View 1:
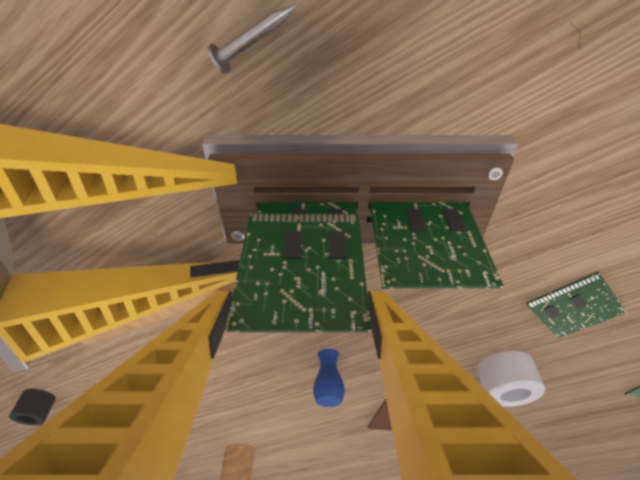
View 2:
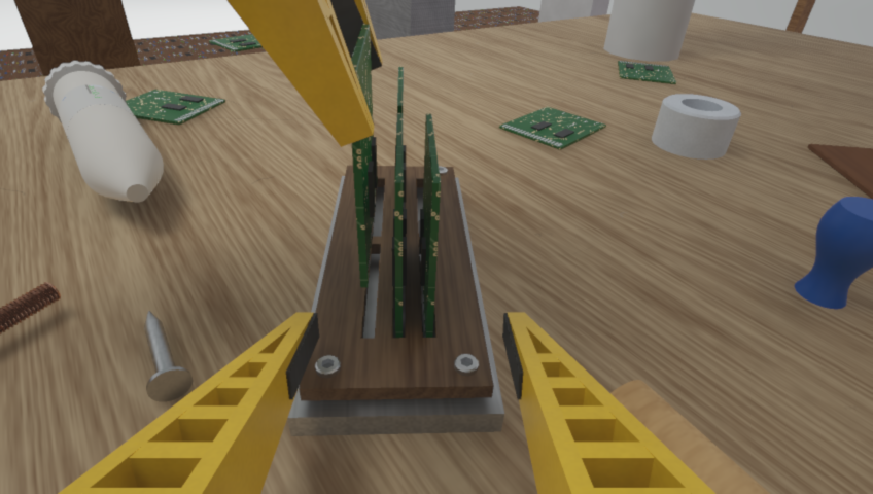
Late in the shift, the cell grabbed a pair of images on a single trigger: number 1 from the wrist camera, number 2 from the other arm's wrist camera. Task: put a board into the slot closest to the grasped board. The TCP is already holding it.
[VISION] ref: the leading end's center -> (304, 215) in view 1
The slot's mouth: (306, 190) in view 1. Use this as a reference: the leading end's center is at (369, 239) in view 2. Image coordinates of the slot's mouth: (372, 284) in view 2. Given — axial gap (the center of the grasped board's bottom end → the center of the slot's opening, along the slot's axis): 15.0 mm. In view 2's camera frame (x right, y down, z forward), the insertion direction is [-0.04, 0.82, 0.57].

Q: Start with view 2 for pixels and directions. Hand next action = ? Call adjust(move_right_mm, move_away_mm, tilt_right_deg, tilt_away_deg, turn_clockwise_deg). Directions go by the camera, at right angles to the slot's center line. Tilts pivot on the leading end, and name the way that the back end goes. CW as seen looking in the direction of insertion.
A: adjust(0.3, 0.4, 0, 0, 0)

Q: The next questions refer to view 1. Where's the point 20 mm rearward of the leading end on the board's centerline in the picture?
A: (302, 256)

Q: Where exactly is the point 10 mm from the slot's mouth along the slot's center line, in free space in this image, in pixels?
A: (305, 207)

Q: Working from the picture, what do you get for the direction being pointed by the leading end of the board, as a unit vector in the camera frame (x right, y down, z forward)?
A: [0.00, -0.69, 0.72]

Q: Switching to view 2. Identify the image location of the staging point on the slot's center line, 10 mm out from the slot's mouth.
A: (371, 254)

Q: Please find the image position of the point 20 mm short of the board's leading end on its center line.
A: (365, 167)

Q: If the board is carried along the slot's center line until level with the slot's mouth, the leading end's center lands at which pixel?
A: (371, 285)

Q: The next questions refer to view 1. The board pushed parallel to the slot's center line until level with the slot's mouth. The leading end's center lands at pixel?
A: (305, 189)

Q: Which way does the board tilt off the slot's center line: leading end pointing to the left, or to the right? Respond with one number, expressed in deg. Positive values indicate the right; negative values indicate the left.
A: 0
